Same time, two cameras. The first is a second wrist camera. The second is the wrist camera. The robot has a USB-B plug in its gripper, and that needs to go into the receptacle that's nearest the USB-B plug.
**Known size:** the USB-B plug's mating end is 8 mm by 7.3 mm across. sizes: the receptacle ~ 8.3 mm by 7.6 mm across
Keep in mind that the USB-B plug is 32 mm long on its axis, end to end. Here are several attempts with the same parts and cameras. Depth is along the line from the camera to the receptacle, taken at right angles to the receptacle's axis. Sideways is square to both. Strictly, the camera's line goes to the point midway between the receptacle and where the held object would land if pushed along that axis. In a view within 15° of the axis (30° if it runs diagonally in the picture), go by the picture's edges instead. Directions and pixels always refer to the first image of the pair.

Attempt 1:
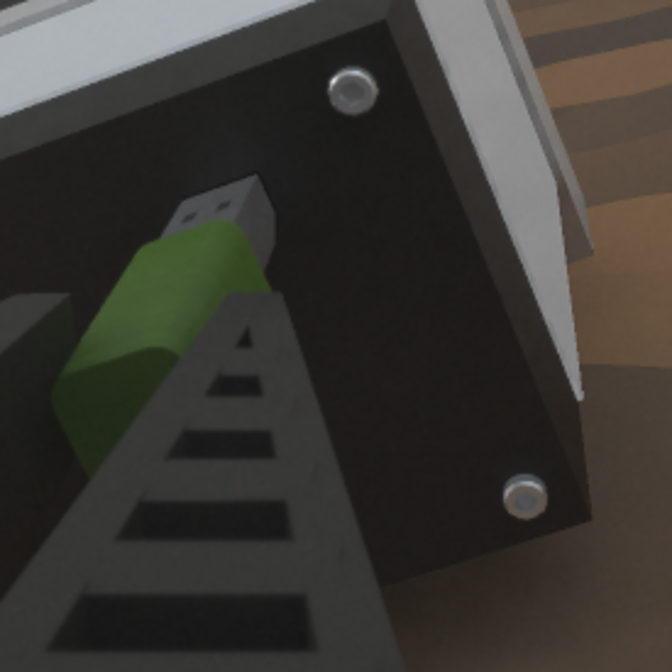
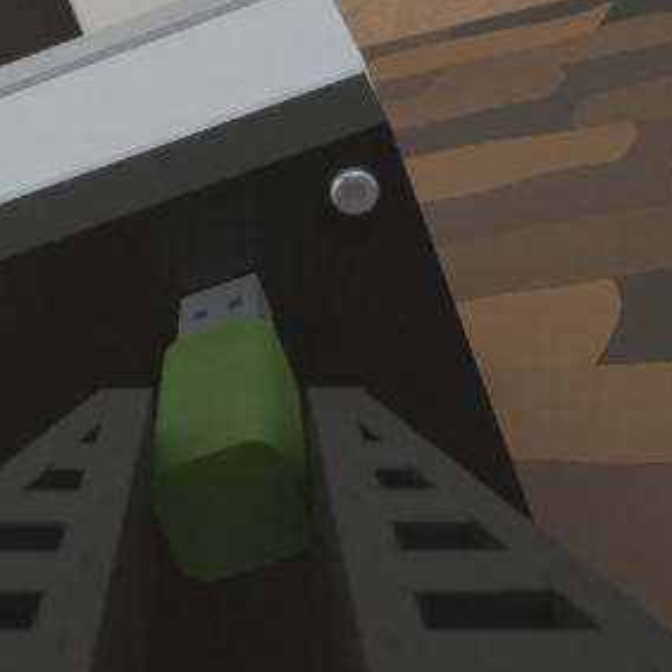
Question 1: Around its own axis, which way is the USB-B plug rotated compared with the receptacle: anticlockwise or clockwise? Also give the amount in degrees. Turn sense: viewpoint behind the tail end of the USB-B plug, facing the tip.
0°
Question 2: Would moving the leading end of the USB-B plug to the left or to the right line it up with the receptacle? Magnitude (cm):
0.00 cm
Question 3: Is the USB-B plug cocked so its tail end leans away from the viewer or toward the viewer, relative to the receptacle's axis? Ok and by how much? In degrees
0°
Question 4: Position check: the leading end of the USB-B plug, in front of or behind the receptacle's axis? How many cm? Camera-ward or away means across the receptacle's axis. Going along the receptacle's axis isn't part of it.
0.00 cm
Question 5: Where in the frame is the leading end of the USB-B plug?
(235, 218)
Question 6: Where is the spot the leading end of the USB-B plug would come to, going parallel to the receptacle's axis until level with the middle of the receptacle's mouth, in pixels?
(235, 217)
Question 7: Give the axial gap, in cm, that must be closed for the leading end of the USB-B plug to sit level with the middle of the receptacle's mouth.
0.02 cm

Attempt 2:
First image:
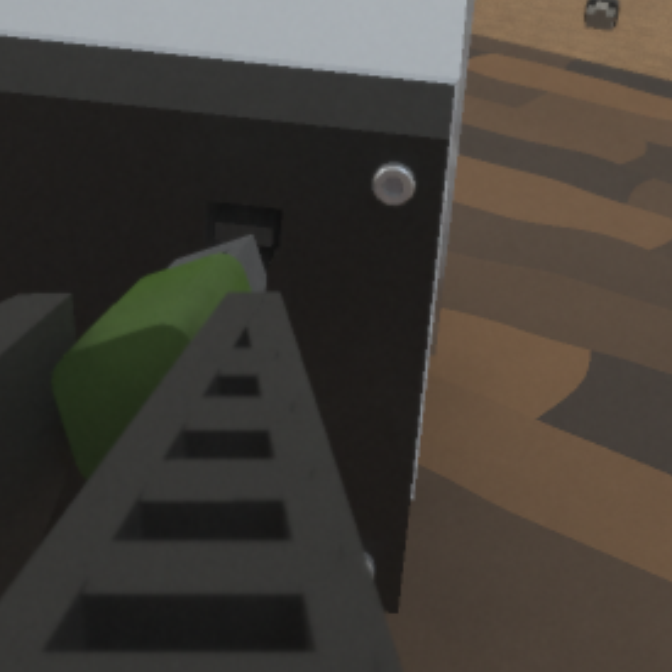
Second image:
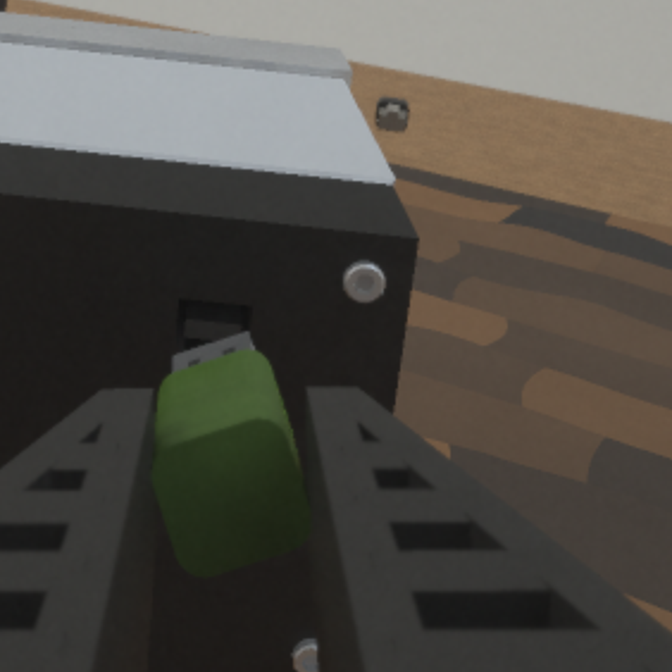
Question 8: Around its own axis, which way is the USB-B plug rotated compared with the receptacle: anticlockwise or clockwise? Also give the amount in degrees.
24° anticlockwise
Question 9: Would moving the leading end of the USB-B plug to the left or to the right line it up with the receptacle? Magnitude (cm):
0.05 cm left
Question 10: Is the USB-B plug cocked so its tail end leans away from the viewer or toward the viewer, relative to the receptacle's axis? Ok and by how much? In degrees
10° toward
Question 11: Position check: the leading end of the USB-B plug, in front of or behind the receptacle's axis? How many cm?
0.14 cm in front
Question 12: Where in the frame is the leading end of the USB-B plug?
(226, 281)
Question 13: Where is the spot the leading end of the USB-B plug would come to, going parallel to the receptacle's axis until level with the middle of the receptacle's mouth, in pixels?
(251, 228)
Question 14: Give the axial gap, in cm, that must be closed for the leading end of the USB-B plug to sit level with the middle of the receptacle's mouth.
1.26 cm
